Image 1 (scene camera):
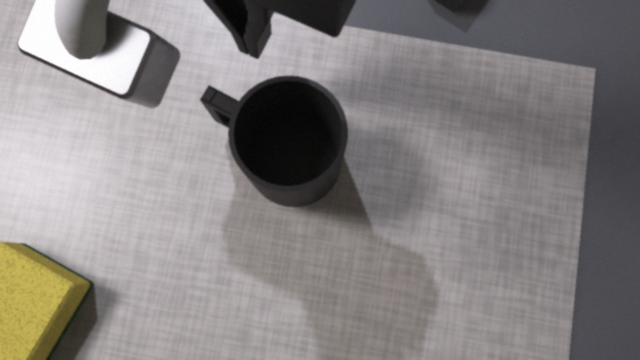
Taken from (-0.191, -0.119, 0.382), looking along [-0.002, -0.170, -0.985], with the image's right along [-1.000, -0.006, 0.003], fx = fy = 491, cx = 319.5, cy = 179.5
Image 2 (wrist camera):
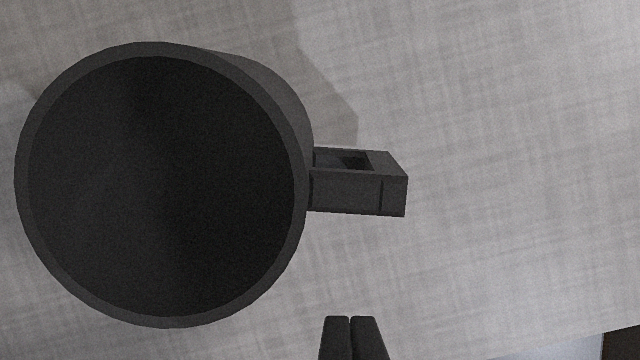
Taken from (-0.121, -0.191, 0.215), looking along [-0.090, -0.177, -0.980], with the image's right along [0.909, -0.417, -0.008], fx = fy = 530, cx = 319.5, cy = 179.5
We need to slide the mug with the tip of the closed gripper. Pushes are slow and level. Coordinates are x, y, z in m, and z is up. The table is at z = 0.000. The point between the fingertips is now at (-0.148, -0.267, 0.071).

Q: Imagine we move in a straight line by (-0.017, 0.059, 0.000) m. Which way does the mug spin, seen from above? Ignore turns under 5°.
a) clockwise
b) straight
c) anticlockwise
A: b
